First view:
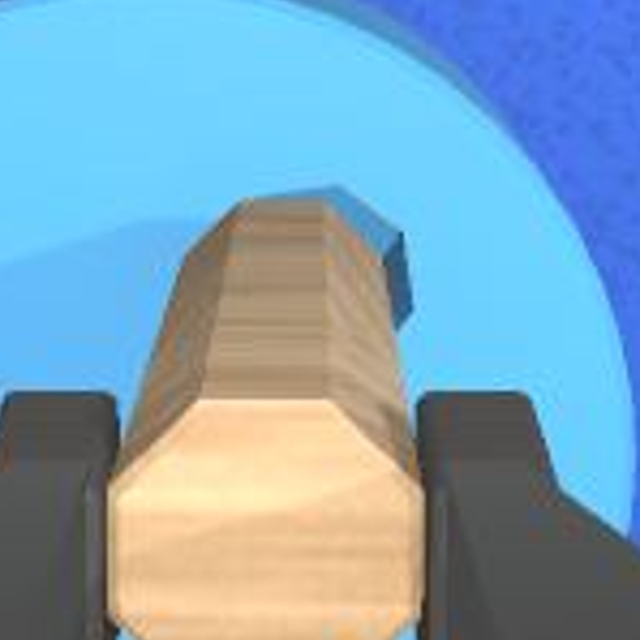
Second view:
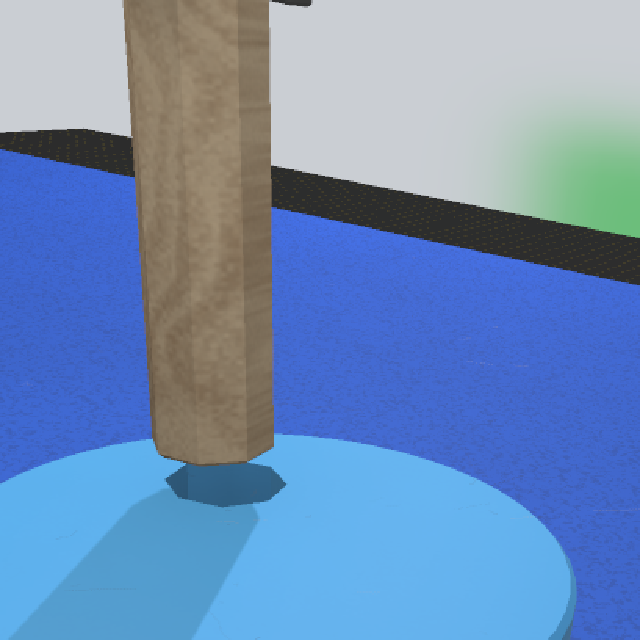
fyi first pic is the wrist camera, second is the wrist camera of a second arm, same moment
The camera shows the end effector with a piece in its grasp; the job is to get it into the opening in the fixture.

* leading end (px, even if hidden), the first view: [282, 295]
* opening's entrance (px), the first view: [312, 285]
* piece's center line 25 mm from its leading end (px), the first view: [278, 356]
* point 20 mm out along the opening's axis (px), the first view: [313, 334]
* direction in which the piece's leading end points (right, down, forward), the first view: [0.02, -0.15, 0.99]
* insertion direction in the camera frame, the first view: [0.01, -0.17, 0.99]
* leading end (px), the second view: [213, 445]
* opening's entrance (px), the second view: [226, 481]
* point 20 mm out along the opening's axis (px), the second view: [225, 365]
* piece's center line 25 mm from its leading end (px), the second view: [207, 289]
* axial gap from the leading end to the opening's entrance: 7.1 mm
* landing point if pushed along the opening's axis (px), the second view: [213, 486]
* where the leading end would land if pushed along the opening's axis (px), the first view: [282, 279]
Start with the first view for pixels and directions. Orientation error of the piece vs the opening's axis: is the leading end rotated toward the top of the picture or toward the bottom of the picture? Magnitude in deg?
down, 1°
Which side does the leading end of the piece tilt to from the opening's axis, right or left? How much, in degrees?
0°
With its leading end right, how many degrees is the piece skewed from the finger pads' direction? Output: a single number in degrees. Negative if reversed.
1
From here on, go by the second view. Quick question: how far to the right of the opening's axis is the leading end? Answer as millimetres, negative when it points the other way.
-2.1
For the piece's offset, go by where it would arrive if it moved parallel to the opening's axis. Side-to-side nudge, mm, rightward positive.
2.1 mm
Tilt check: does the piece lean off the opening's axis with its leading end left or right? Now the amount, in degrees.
right, 1°
